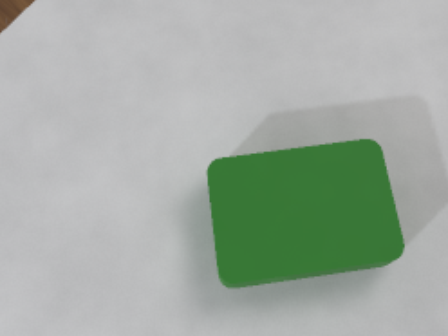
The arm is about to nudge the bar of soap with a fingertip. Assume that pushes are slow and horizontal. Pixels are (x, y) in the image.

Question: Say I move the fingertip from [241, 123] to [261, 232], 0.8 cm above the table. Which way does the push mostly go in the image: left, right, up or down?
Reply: down

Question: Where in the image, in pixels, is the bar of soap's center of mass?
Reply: [300, 212]

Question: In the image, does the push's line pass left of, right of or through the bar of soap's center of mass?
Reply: Left of it

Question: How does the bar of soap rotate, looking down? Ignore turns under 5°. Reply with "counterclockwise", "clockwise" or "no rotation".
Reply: counterclockwise
